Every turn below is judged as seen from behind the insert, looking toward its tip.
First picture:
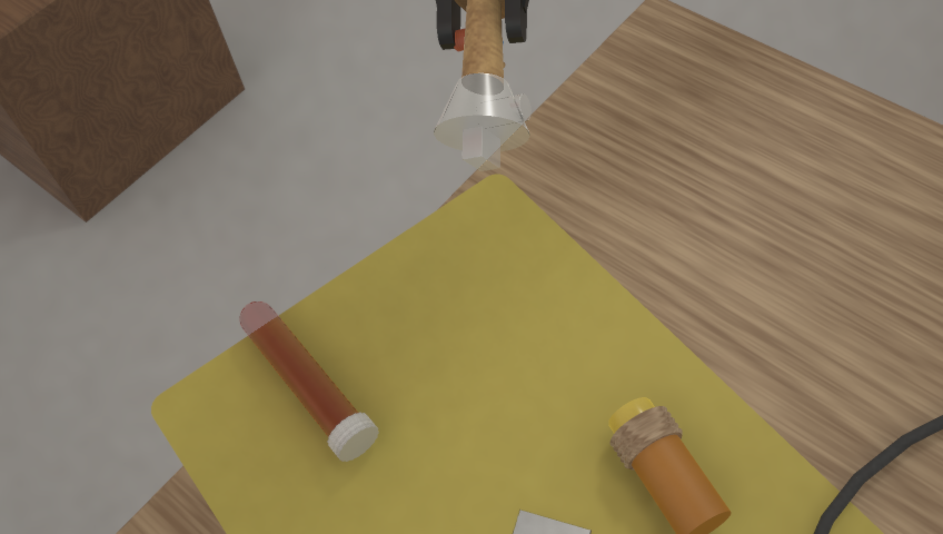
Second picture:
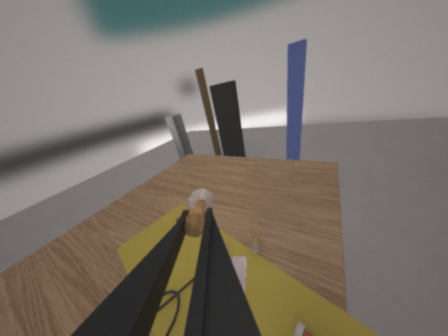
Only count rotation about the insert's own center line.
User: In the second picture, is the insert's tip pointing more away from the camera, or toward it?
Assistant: Away
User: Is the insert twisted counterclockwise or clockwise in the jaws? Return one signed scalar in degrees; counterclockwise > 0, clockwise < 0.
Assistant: -16
